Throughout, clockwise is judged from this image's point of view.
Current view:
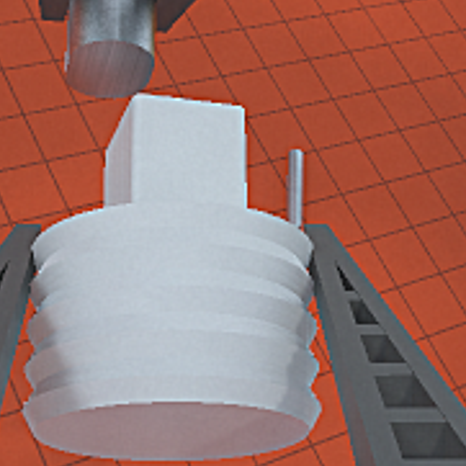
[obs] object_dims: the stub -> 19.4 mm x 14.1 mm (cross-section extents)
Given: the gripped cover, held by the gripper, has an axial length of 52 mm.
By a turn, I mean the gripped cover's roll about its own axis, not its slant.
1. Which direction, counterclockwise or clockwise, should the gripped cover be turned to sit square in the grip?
Counterclockwise
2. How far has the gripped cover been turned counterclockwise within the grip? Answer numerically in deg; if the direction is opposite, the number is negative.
-14.6
